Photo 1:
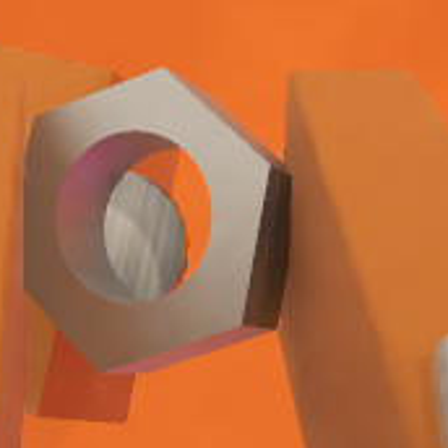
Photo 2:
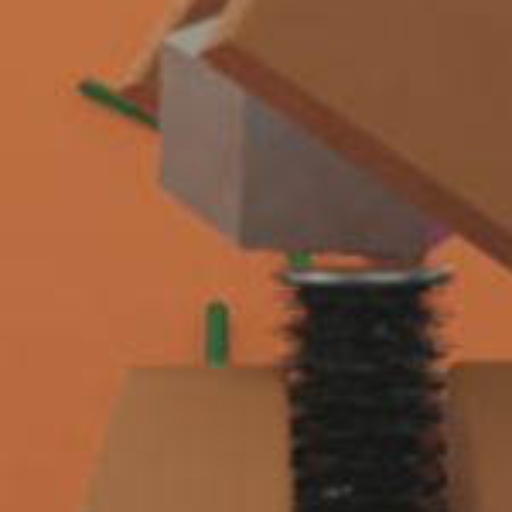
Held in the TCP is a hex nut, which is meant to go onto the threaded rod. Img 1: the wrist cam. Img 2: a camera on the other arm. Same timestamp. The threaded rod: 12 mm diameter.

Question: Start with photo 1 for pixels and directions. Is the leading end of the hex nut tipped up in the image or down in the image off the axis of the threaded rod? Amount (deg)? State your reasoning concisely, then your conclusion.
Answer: Leading end at [175, 227]
10 mm back along its center line: [133, 215]
If it were straight, that would be at [184, 219]
The difference has a component of 4.0 px up in the image
At about 14.19 px/mm, that's 4.0 / 14.19 = 0.3 mm
Its back end leans asin(0.3 / 10) = 2° that way, so its leading end points down in the image
=> Down, 2 deg
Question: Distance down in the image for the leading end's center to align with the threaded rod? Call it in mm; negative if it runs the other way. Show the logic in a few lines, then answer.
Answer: Leading end at [175, 227], threaded rod at [119, 242]
Gap along the axis ≈ 4.3 mm
Pushed straight on, it lands at [172, 231]
Its miss has a component of 11.6 px up in the image
Scale that way ≈ 12.72 px/mm
Offset = 11.6 / 12.72 = 0.9 mm
=> +0.9
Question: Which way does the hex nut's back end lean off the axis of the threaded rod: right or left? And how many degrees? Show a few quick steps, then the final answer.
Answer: Leading end at [175, 227]
10 mm back along its center line: [133, 215]
If it were straight, that would be at [184, 219]
The difference has a component of 50.6 px left
At about 13.55 px/mm, that's 50.6 / 13.55 = 3.7 mm
Its back end leans asin(3.7 / 10) = 22° that way, so its leading end points right
=> Left, 22 deg
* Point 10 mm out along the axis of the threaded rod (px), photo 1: [122, 235]
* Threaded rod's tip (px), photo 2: [362, 266]
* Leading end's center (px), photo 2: [329, 198]
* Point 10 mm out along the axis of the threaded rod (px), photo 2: [360, 105]
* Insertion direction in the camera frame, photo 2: [0.01, 1.00, -0.10]
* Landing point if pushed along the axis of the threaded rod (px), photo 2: [330, 265]
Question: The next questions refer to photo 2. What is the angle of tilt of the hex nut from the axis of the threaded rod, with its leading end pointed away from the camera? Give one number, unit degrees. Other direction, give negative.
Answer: +22
